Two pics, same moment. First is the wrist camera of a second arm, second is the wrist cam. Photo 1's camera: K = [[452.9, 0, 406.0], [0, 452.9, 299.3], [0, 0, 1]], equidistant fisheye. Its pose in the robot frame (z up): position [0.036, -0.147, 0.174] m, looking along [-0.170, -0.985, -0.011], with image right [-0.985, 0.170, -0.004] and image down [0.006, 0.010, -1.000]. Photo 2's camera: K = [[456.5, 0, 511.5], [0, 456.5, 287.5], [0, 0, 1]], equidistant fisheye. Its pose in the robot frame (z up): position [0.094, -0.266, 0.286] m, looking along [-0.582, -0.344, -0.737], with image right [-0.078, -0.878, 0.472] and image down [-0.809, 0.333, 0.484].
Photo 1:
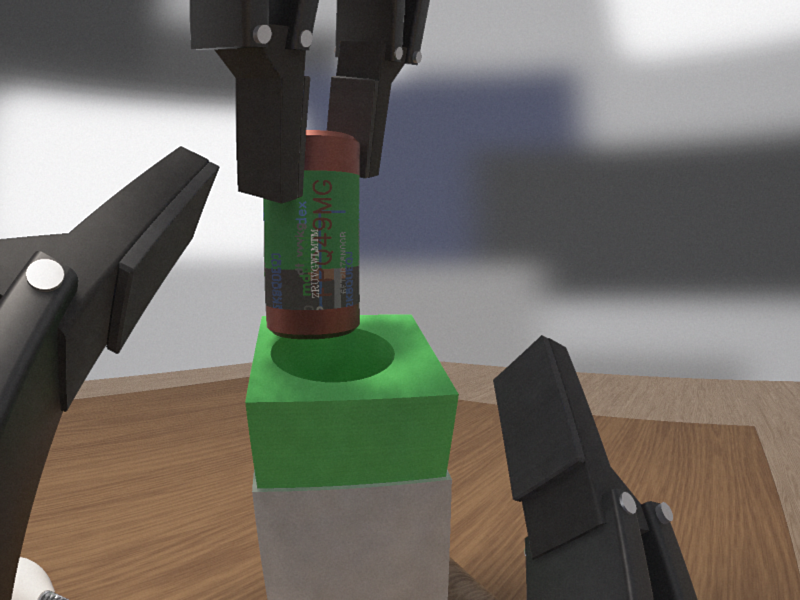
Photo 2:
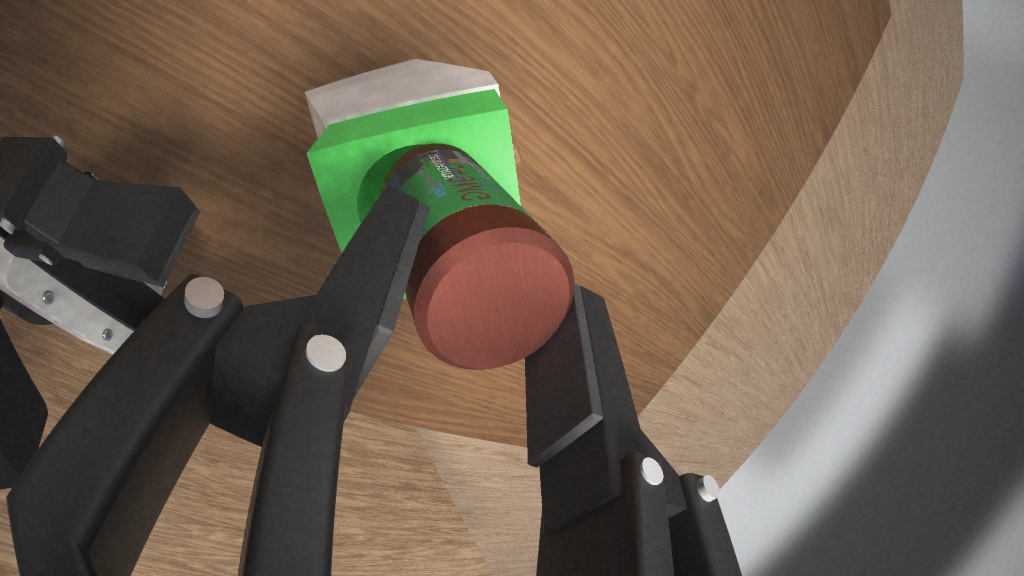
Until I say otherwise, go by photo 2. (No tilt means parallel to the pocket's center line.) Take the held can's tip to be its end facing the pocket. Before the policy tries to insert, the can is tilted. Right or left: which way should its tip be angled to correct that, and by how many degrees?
Right, 11 degrees
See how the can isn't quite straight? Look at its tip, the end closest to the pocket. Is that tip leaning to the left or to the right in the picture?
Left
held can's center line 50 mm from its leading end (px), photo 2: (479, 273)
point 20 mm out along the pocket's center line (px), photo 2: (420, 237)
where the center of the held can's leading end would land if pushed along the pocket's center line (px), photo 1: (313, 344)
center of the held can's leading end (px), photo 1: (313, 329)
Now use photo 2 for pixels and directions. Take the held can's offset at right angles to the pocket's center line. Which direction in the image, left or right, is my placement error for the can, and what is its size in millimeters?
Right, 3.4 mm
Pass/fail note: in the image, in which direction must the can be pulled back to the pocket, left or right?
Left
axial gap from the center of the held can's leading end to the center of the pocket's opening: 5.5 mm
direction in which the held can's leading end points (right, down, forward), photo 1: [-0.01, 0.99, 0.15]
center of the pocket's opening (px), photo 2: (421, 206)
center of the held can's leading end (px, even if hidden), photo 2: (432, 192)
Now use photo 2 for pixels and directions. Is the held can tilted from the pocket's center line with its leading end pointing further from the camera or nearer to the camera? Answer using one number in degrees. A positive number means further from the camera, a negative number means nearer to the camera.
+4
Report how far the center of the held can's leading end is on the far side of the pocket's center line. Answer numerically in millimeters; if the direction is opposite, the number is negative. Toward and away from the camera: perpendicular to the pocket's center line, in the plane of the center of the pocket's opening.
-7.3
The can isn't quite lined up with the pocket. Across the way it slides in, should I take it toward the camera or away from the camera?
away
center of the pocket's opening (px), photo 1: (332, 350)
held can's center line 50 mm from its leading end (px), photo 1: (311, 180)
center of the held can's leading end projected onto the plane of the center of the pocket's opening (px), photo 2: (432, 185)
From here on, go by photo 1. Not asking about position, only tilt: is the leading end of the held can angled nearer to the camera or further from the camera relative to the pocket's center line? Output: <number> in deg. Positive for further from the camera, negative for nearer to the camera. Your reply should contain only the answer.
-12
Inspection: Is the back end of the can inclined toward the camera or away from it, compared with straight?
The back end is inclined 12° away from the camera.
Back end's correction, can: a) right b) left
a
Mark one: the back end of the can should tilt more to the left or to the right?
right
